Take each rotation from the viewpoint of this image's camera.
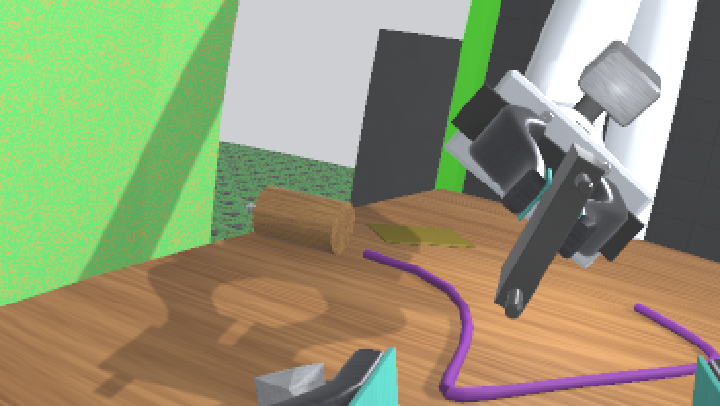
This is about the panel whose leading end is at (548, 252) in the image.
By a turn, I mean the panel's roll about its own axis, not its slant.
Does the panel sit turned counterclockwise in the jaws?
Yes
